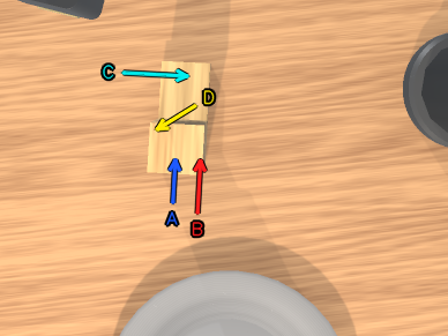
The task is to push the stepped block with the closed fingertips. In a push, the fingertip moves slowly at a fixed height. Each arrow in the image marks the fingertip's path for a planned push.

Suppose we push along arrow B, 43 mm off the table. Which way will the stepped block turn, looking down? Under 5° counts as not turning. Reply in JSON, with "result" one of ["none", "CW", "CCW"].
{"result": "CCW"}
